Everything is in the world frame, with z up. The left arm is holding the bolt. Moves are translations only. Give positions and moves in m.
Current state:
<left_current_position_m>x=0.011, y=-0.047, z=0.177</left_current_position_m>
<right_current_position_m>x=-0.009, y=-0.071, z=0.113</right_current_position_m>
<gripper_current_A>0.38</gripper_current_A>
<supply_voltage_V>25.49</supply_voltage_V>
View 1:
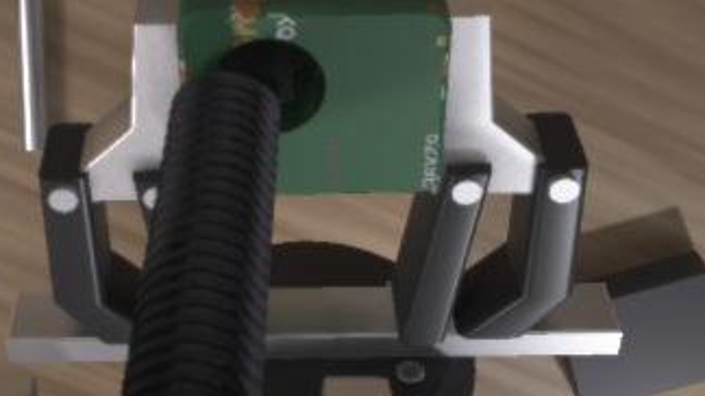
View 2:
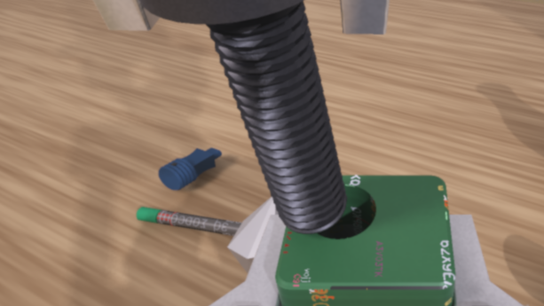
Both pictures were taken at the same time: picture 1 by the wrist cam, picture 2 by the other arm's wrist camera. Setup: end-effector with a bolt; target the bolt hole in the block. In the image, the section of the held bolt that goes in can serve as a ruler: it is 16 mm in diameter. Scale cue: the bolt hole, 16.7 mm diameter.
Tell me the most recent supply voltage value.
25.49 V
